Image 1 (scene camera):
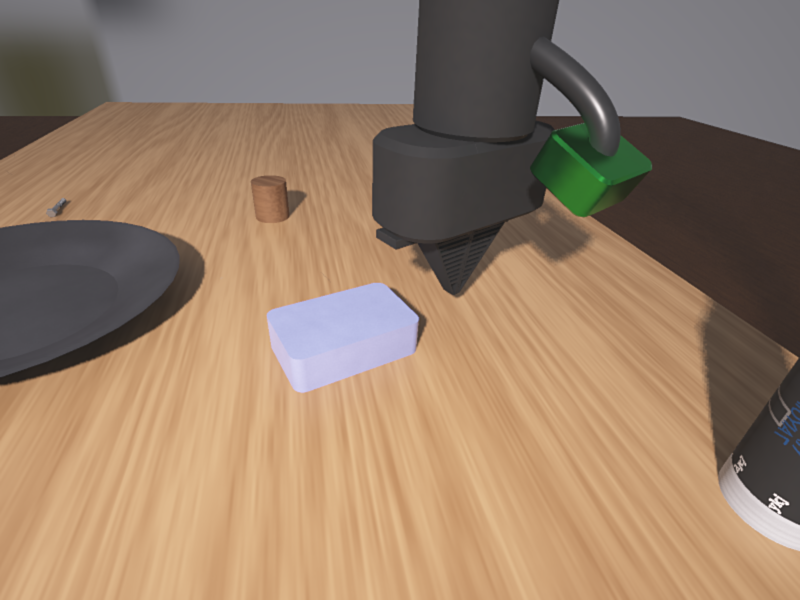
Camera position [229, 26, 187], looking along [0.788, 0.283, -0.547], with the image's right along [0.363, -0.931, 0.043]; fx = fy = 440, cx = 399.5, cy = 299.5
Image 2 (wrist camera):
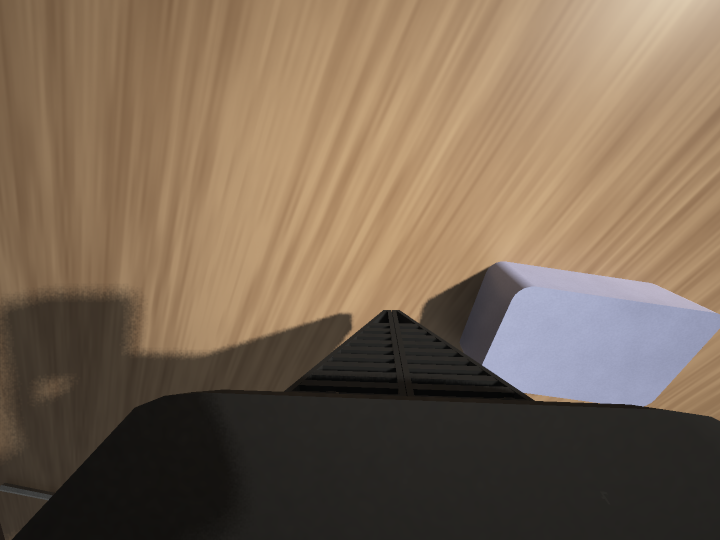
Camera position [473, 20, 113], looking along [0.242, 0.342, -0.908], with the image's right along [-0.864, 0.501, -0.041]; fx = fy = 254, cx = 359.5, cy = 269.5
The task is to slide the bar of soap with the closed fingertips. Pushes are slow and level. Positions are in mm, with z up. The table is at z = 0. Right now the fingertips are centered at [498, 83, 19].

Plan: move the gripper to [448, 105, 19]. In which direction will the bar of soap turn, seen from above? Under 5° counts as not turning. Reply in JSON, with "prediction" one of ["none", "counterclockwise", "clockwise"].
{"prediction": "clockwise"}

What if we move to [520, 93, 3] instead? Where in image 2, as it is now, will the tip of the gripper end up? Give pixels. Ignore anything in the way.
[359, 331]

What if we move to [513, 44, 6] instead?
[318, 252]

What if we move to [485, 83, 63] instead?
[443, 397]
